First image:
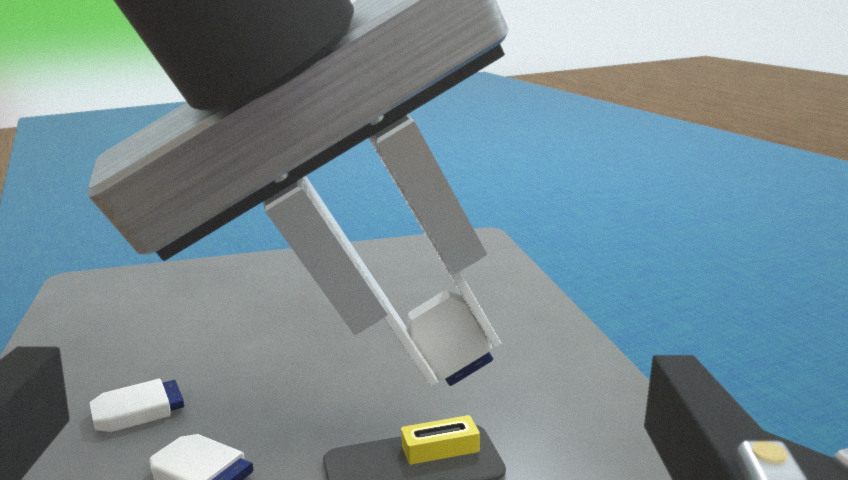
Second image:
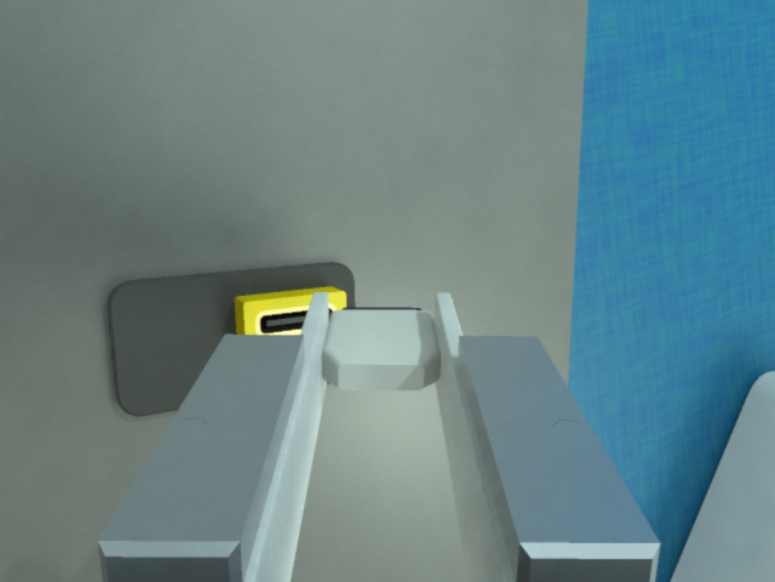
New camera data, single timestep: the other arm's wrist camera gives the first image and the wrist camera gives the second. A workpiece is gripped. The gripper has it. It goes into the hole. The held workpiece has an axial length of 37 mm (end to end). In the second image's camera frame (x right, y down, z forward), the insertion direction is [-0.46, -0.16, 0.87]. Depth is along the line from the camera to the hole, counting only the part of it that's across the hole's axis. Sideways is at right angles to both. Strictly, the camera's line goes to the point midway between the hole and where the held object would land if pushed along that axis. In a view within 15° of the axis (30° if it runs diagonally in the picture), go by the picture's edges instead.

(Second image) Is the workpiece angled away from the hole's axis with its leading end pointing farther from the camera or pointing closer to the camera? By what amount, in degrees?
Farther, 21°
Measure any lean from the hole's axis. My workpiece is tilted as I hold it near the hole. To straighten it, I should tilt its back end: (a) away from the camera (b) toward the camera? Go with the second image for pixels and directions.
a
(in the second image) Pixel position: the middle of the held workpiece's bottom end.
[381, 316]
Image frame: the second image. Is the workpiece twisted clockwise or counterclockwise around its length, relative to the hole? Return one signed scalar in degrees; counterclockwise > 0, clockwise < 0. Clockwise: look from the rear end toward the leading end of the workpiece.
0
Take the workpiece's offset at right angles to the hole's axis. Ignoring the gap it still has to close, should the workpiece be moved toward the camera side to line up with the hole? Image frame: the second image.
Yes
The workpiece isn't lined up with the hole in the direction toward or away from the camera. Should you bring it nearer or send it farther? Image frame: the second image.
Nearer
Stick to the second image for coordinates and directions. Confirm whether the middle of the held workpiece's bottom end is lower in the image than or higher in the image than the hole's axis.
Higher
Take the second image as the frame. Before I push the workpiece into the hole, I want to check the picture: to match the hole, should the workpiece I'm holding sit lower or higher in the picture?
lower
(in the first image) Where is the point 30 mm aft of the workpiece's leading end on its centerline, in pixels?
[437, 318]
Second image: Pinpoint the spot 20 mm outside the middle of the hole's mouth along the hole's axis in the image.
[325, 336]
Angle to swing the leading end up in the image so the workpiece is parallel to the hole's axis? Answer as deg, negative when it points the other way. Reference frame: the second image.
-19
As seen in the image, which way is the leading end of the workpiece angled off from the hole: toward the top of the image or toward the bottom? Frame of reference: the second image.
top
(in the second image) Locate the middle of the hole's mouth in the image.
[297, 320]
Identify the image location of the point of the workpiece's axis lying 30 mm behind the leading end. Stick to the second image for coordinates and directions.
[381, 362]
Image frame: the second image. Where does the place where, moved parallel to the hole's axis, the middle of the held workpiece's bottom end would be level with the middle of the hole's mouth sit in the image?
[344, 300]
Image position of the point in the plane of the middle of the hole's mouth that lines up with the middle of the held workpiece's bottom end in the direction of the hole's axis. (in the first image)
[470, 419]
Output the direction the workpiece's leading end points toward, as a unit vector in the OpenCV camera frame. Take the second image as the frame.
[-0.01, -0.29, 0.96]
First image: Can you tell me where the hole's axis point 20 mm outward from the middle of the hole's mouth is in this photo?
[438, 386]
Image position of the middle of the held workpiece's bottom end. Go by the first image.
[470, 370]
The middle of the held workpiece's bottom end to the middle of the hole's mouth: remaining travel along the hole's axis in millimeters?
23 mm
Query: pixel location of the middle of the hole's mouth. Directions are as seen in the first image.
[439, 430]
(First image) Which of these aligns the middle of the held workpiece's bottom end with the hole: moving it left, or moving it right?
Left
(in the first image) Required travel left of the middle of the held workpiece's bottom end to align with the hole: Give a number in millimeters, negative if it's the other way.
+13
